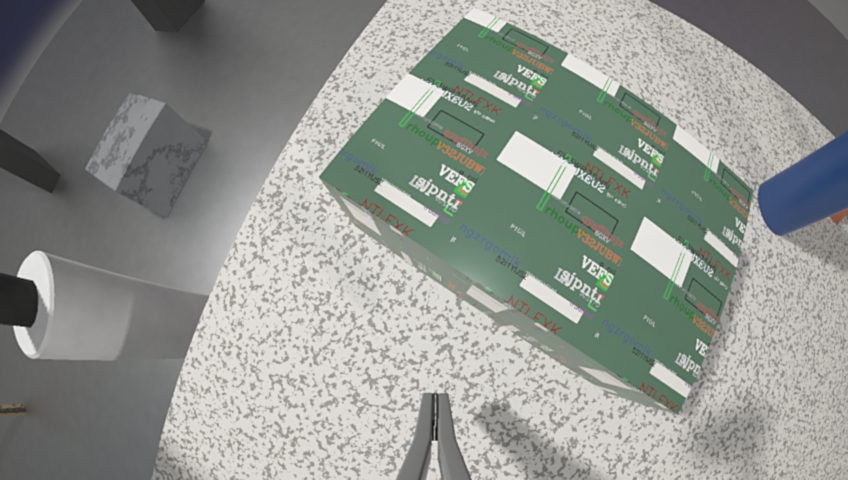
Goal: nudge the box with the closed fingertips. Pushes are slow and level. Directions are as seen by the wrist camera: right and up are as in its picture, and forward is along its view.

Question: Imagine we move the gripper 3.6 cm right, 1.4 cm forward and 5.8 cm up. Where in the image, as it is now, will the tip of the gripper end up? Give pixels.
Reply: (519, 260)

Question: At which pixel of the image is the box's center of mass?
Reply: (557, 205)

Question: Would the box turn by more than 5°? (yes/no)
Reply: no
